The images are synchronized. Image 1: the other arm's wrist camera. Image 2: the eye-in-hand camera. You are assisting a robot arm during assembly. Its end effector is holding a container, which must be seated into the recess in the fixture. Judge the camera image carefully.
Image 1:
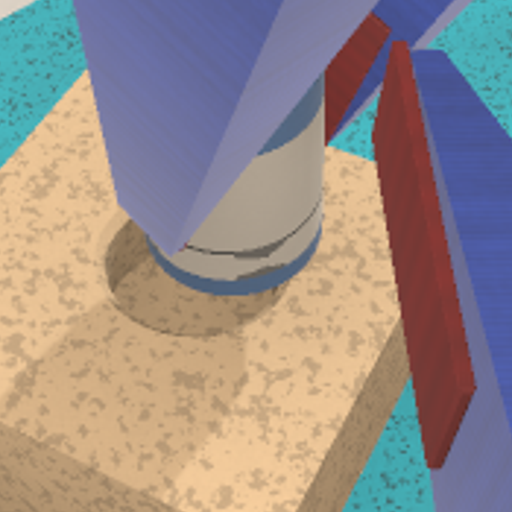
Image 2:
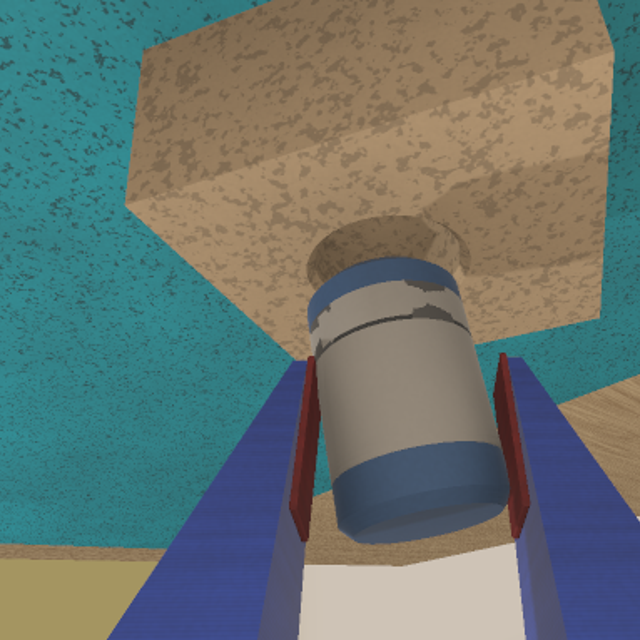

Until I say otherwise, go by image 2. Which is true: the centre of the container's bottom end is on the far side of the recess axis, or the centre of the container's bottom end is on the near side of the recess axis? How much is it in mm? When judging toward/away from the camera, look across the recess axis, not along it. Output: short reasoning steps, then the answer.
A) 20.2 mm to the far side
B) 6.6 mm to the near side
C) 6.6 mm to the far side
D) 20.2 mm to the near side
Image 2: leading end at (381, 297), recess at (389, 270)
Image 1: leading end at (233, 229), recess at (193, 256)
Let g be the gap along the axis, d the offset away from image 2's camera, and s the offset to the right in image 2
s ≈ -1.9 mm
In image 2 it looks 4.5 mm out along the axis: 0.82 g + 0.58 d + 0.01 s = 4.5
In image 1 it looks 6.1 mm across the axis (right is positive): -0.73 d - 0.68 s = 6.1
Solving: g = 10.2 mm, d = -6.6 mm
So: B

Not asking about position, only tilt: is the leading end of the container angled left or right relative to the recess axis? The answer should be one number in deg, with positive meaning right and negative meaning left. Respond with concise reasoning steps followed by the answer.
Leading end at (381, 297)
30 mm back along its center line: (414, 455)
If it were straight, that would be at (396, 458)
The difference has a component of 18.5 px right
At about 6.29 px/mm, that's 18.5 / 6.29 = 2.9 mm
Its back end leans asin(2.9 / 30) = 6° that way, so its leading end points left
So: -6

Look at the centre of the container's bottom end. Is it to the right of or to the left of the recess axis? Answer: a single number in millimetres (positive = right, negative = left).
-1.9

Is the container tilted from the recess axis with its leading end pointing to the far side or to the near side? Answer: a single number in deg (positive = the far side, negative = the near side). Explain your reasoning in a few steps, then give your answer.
If it were straight, the container would be seen about 57° from end-on
It's seen about 57° from end-on
Its back end leans 57 - 57 = 0°
So: 0
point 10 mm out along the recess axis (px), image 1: (193, 215)
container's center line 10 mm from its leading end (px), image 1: (230, 189)
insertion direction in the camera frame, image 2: [-0.09, -0.92, 0.38]
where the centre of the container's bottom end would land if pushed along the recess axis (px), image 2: (377, 251)
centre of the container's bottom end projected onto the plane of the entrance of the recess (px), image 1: (231, 271)

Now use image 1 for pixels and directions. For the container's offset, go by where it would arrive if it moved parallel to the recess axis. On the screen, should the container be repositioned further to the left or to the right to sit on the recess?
It should be repositioned further to the left.

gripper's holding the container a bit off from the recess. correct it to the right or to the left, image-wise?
to the left
